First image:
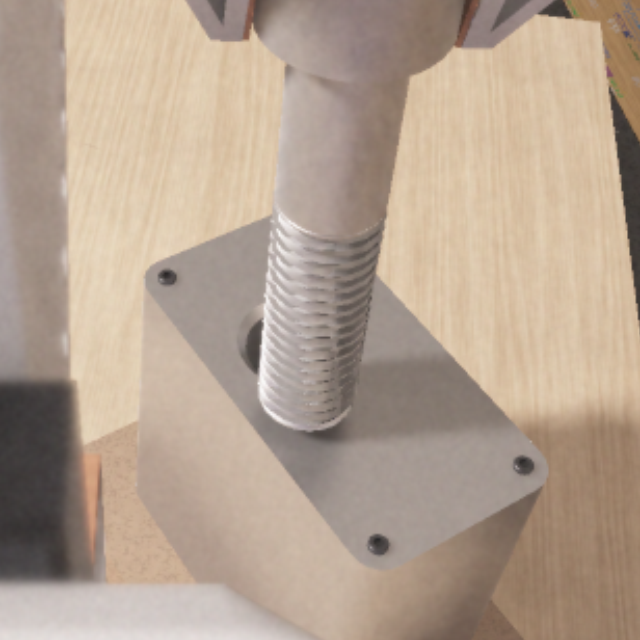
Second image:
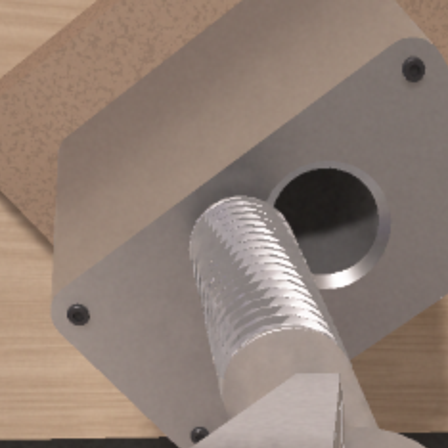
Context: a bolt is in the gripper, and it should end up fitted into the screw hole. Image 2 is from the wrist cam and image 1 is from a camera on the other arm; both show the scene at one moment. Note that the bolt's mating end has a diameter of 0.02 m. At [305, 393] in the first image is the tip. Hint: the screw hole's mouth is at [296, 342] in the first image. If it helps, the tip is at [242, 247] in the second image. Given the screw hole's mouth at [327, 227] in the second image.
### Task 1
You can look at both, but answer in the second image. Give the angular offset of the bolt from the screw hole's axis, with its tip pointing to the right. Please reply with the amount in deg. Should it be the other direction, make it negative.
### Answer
-2

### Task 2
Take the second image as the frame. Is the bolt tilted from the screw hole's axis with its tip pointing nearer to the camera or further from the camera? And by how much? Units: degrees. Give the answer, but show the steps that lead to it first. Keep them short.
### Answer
If it were straight, the bolt would be seen about 24° from end-on
It's seen about 22° from end-on
Its rear end leans 24 - 22 = 2° nearer to the camera, so its tip points further from the camera
=> 2° further
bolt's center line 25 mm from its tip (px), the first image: [316, 310]
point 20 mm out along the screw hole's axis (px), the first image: [307, 279]
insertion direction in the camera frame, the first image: [-0.05, 0.66, 0.75]
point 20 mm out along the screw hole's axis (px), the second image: [346, 273]
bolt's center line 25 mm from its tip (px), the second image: [261, 304]
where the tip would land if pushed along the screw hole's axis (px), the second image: [239, 237]
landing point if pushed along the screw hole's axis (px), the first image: [303, 406]

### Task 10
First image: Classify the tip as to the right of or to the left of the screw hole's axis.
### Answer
right

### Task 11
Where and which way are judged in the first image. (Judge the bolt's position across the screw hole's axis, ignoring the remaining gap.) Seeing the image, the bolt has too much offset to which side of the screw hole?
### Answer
The right

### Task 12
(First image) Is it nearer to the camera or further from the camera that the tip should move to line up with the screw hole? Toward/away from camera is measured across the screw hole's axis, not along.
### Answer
further

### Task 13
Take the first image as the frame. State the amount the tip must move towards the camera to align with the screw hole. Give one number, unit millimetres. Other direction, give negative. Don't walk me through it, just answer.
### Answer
-16.4
